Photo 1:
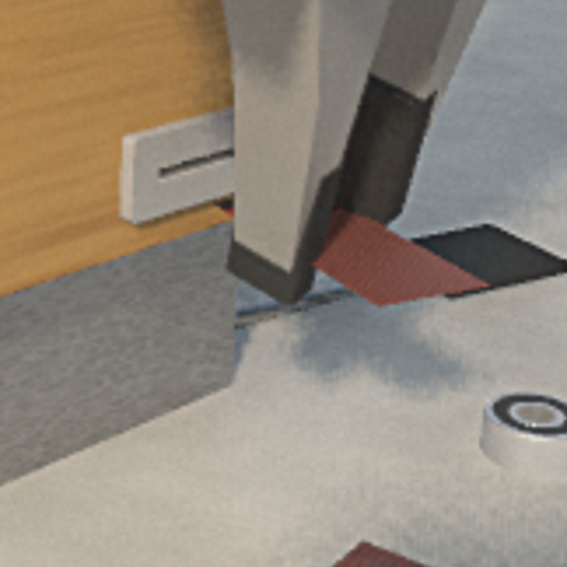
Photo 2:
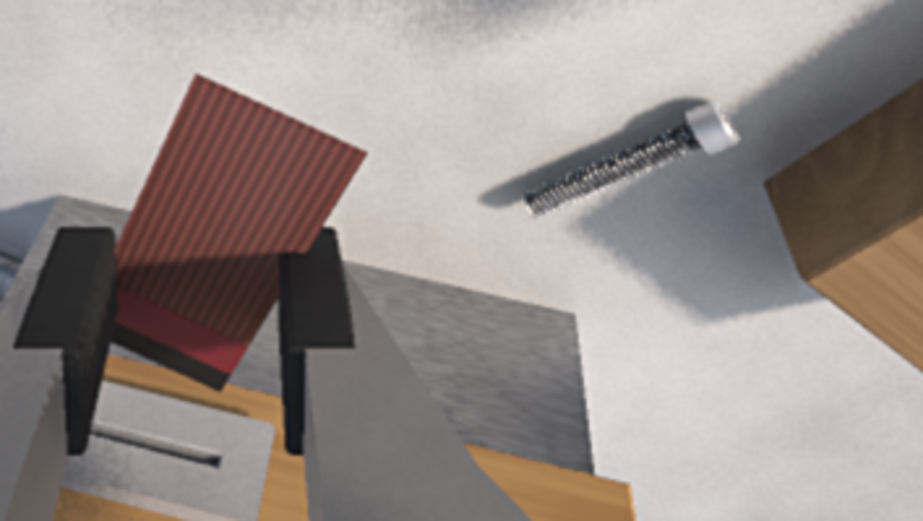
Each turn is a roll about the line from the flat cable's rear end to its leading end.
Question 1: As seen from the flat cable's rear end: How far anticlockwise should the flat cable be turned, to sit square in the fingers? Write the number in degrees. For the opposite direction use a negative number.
13
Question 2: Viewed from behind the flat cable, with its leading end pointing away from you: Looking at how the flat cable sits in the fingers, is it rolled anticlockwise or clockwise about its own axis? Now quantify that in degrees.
Clockwise, 13°
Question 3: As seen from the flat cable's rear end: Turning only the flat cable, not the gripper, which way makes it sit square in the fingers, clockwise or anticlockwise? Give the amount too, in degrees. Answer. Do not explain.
Anticlockwise, 13°
